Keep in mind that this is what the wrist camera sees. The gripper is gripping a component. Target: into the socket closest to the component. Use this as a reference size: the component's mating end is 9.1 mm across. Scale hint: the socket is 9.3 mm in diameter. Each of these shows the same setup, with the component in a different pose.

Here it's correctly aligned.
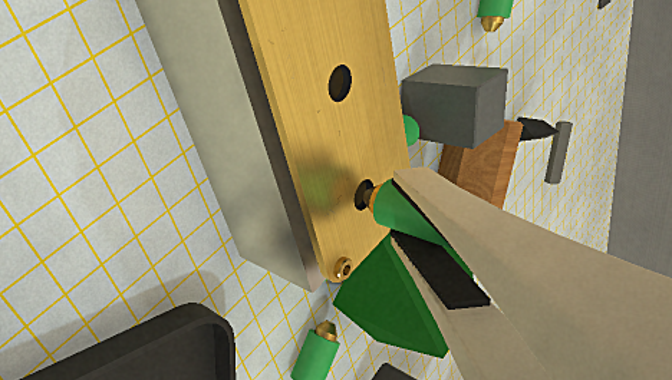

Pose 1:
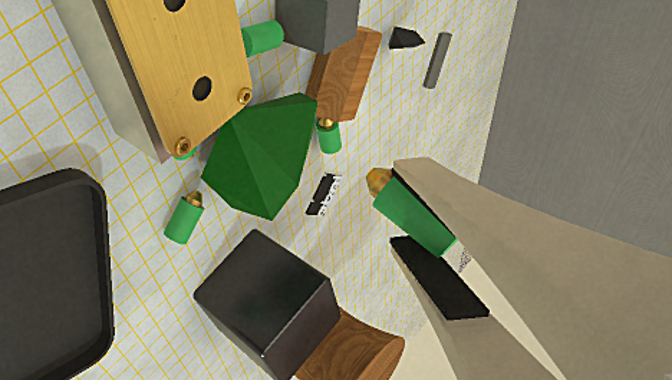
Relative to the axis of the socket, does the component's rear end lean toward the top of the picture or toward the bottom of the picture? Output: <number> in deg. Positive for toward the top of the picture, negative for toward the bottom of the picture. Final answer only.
-11.5
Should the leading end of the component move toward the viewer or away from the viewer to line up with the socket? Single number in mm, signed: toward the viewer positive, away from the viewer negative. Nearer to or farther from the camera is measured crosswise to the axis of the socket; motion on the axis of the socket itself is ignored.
2.0
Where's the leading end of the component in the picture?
x=370, y=173

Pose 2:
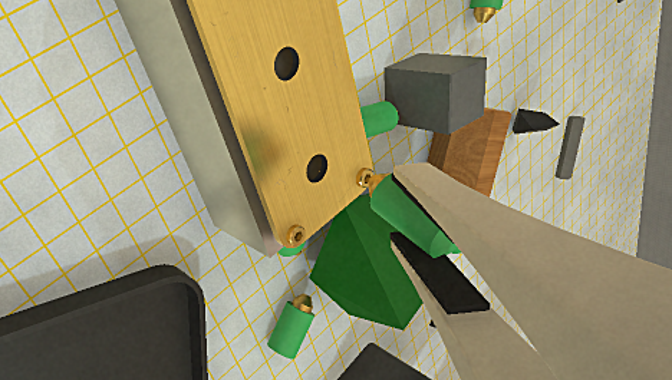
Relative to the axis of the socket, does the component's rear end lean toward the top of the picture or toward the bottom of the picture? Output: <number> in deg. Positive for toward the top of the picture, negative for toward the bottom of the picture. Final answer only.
-15.9
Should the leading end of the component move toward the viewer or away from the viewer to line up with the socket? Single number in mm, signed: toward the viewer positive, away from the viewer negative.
2.0
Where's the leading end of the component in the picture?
x=373, y=179

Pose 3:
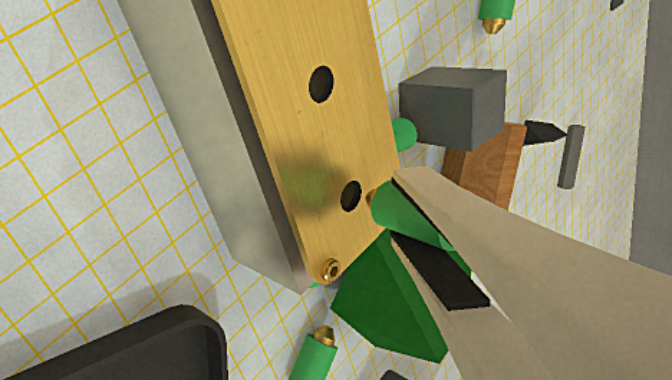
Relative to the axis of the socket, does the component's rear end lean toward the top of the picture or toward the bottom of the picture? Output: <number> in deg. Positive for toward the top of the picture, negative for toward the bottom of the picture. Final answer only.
-1.5
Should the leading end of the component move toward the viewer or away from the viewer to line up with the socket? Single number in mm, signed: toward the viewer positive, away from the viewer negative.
5.2
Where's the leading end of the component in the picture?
x=370, y=197

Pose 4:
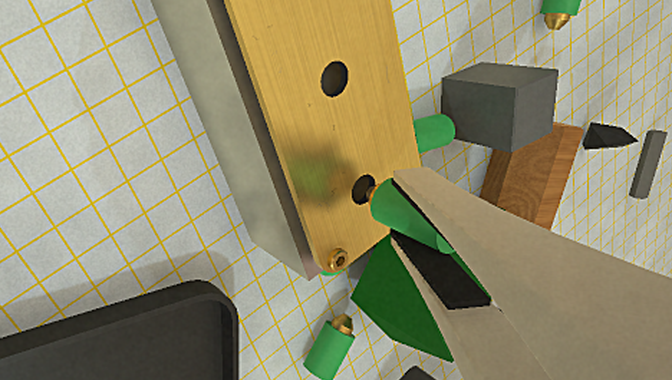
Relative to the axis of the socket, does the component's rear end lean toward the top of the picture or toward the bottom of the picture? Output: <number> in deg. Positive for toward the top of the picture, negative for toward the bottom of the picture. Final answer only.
-0.5
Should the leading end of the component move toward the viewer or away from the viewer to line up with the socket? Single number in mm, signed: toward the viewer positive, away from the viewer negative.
0.0
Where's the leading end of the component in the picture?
x=371, y=192

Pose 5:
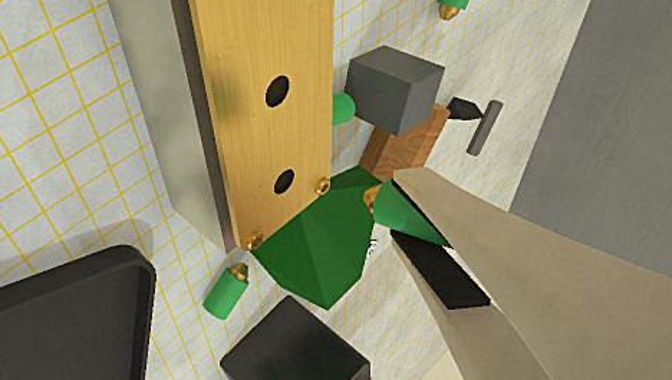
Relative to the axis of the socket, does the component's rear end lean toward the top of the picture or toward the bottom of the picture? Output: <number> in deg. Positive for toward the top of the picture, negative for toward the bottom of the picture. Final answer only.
12.5
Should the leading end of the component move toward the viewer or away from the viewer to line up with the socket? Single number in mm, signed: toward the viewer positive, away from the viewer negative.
-3.0
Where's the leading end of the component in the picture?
x=367, y=195

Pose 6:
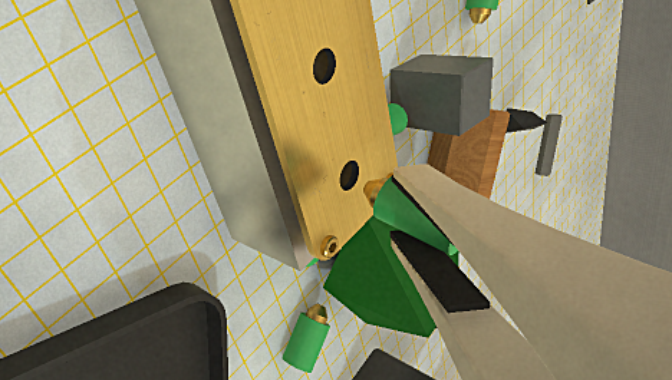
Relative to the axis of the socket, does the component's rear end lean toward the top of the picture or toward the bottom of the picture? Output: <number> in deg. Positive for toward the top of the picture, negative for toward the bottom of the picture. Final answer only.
-9.0
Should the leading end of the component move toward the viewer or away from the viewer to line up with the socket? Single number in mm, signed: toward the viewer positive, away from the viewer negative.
-2.8
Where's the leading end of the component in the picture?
x=367, y=186

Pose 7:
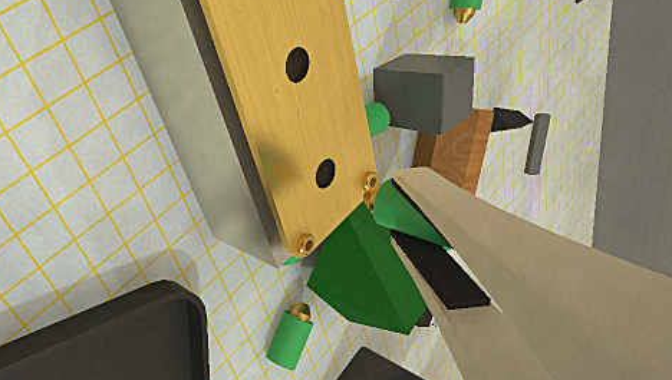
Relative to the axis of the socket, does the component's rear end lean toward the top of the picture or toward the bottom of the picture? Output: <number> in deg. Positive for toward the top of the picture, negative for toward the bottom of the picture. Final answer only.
0.0
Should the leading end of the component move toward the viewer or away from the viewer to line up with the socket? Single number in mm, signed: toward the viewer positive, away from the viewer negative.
3.4
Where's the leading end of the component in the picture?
x=367, y=195
